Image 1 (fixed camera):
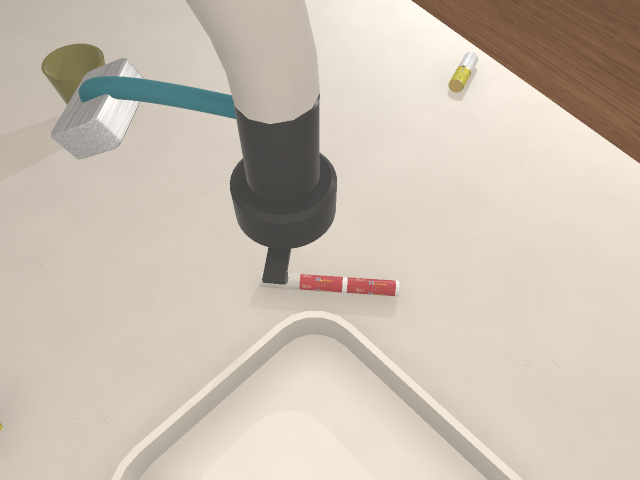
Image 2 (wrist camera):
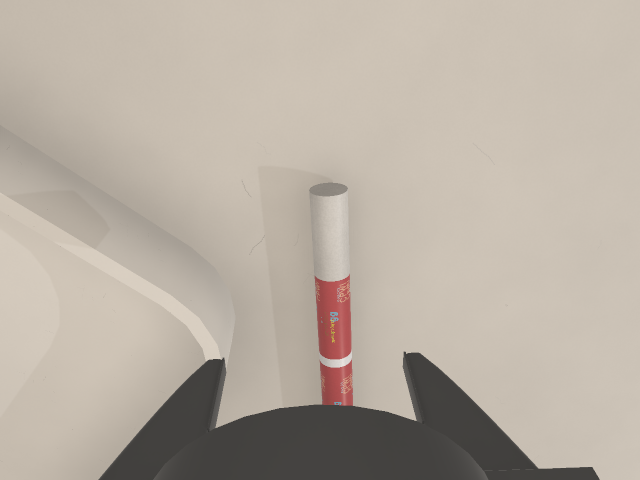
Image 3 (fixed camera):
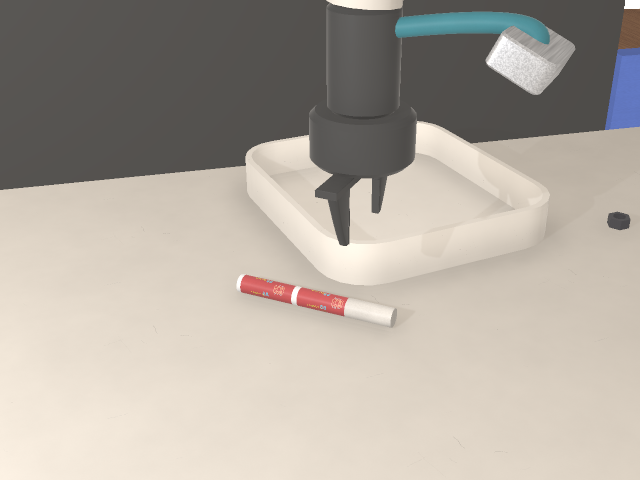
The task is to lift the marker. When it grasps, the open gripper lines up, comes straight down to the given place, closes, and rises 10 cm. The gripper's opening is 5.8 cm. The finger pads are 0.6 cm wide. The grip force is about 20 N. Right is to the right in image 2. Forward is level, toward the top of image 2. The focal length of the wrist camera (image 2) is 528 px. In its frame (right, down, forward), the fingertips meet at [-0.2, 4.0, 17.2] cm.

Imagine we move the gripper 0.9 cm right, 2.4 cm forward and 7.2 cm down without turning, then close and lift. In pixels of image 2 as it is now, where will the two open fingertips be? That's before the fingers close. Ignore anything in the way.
[265, 210] and [400, 206]

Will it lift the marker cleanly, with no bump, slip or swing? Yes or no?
Yes
